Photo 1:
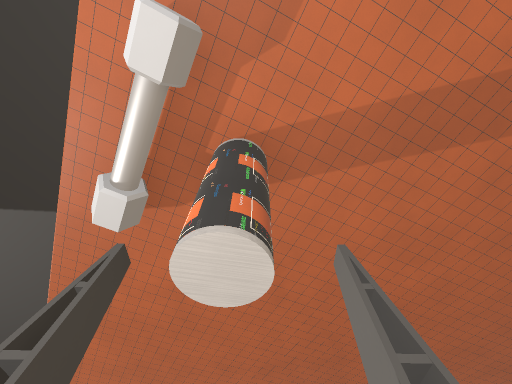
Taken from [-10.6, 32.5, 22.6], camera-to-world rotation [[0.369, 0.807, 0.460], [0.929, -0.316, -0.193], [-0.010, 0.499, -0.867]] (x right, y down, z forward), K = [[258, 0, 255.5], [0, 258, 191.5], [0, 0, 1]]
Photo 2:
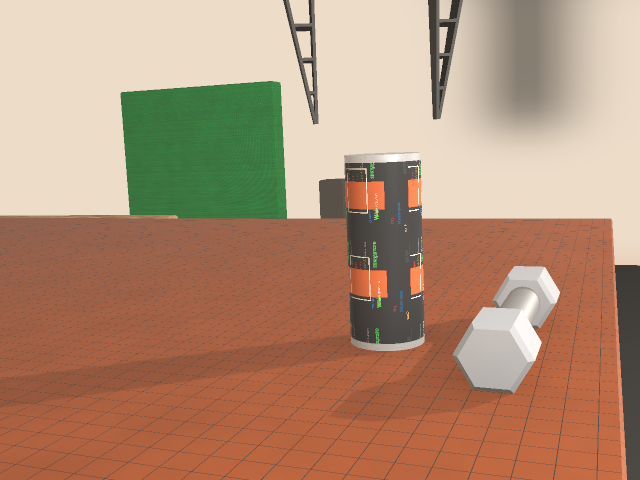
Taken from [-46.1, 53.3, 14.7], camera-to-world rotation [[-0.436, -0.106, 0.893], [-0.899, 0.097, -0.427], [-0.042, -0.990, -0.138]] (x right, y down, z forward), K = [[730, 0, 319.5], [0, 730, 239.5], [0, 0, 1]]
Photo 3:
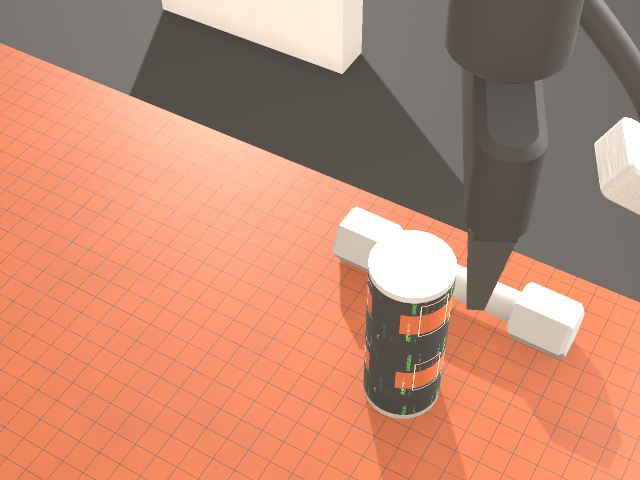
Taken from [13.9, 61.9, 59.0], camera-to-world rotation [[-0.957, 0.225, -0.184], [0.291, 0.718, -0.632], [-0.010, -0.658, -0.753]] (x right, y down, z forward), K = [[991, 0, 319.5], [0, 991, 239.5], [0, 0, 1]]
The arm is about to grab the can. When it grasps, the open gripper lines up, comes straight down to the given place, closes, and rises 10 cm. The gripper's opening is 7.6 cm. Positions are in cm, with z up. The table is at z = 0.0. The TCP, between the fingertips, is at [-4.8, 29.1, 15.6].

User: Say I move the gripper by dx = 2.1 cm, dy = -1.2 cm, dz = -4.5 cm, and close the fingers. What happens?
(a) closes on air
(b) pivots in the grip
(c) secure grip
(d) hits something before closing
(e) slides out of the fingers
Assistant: c
